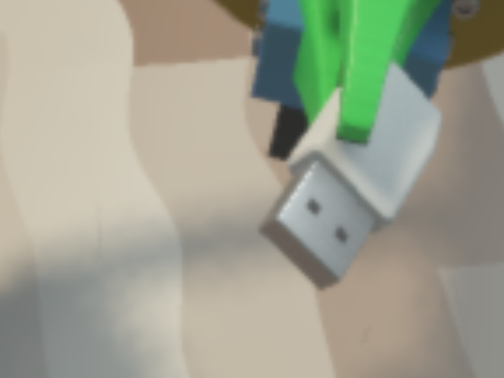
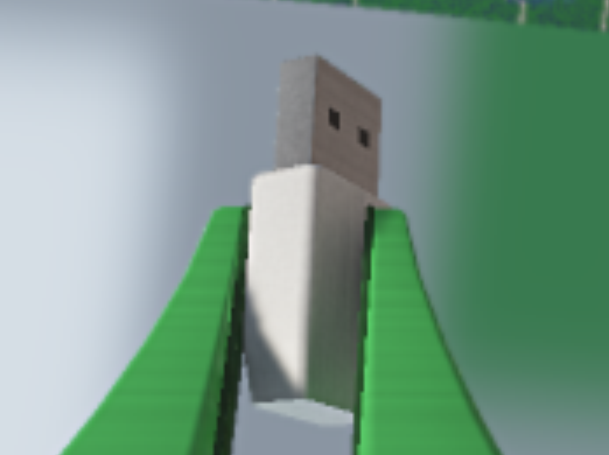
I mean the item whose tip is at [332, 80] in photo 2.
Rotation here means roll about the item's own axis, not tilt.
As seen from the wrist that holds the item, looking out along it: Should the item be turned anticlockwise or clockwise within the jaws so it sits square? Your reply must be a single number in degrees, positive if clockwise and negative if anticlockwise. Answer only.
29

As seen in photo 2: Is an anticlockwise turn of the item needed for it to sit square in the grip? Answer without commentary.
No

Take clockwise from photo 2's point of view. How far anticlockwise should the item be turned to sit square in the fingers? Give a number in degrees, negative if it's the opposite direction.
-29
